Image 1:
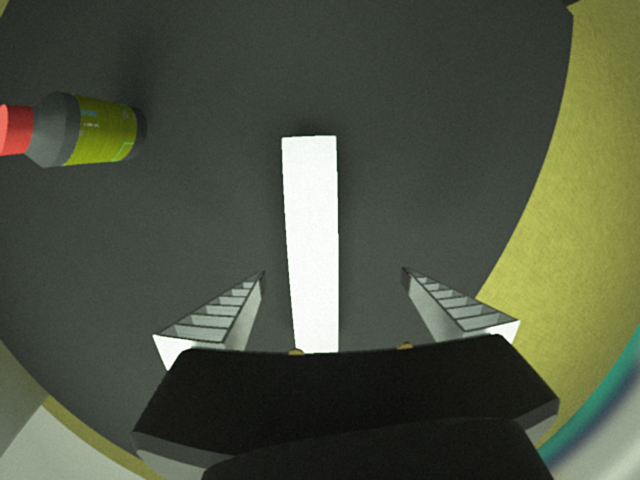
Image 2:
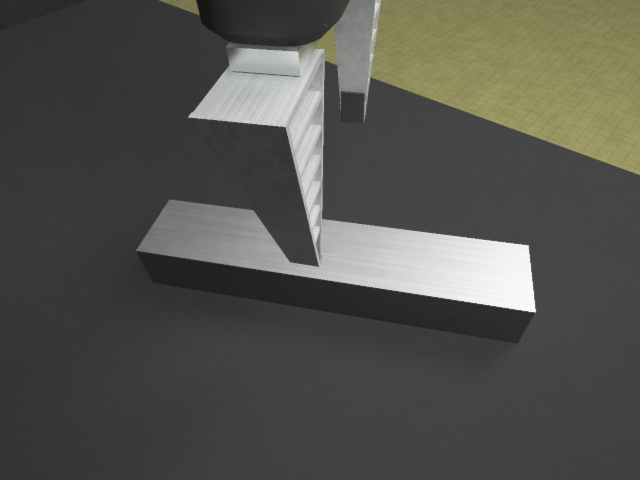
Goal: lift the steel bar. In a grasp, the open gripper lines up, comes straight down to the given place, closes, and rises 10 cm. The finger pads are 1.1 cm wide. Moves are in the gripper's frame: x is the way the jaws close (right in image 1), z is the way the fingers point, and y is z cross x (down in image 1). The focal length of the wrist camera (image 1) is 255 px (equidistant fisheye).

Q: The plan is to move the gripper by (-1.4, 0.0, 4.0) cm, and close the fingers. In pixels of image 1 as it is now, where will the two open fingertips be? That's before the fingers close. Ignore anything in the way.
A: (257, 255) and (367, 253)

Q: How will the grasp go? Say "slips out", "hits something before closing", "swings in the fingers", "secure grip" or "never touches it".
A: secure grip
